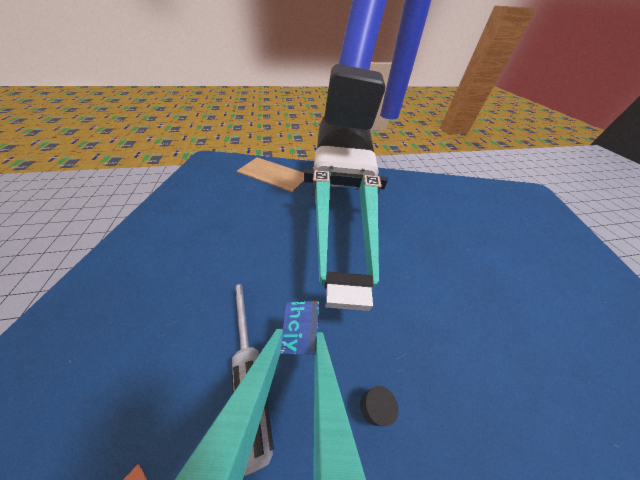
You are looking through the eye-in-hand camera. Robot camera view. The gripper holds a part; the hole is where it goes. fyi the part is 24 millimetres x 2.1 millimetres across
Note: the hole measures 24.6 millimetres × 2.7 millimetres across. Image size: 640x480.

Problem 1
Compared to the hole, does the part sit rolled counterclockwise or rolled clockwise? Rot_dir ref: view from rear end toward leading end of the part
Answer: counterclockwise
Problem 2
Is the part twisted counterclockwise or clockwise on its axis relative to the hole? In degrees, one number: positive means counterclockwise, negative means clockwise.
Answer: 24.5
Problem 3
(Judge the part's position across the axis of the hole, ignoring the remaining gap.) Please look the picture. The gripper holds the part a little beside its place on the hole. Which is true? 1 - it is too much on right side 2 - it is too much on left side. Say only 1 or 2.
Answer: 2
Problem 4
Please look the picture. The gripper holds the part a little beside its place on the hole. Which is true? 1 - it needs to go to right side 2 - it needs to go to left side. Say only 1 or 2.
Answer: 1
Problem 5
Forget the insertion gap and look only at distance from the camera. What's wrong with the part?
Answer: Too close to the camera.
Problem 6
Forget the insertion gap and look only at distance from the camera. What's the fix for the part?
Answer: Move it away from the camera.
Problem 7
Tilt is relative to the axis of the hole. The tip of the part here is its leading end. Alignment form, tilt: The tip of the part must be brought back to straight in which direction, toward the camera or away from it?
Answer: The tip must be brought back 4.5° away from the camera.
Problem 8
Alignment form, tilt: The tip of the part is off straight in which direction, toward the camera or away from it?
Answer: The tip is off straight by 4.5° toward the camera.
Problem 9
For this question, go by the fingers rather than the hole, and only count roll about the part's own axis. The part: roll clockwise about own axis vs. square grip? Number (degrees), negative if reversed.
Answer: -24.5
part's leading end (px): (302, 302)
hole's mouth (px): (348, 306)
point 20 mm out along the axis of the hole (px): (349, 336)
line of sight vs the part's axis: 74.9°
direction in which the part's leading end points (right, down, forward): [0.05, -0.85, 0.53]
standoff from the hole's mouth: 0 mm
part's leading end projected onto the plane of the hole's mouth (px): (302, 301)
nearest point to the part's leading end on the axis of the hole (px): (348, 307)
